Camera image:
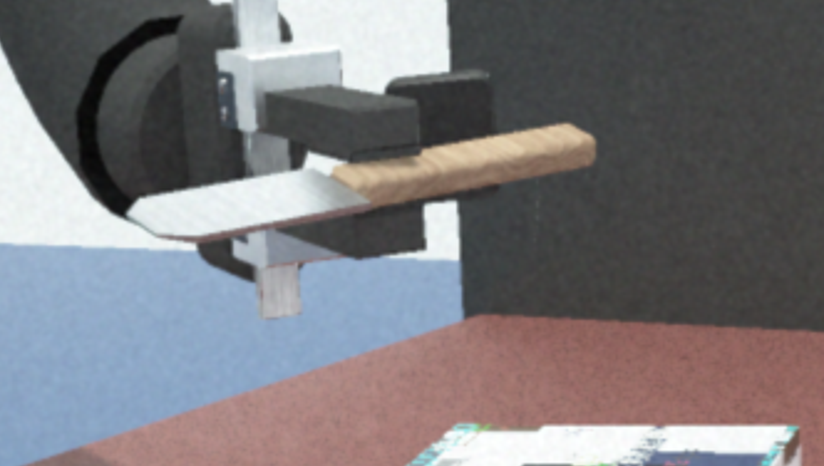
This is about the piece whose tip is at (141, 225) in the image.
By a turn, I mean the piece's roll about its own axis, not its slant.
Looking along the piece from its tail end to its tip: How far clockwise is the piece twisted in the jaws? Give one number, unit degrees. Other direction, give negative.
-19

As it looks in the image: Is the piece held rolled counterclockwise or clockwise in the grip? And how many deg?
clockwise, 19°
